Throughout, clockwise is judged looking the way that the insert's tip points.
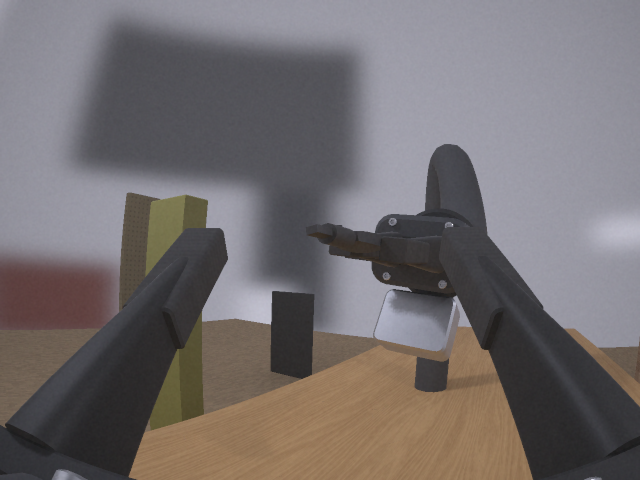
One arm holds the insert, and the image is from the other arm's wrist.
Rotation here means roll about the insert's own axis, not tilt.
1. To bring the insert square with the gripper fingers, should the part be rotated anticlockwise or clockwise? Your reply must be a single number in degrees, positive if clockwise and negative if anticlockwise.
-18
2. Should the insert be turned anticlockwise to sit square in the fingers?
Yes
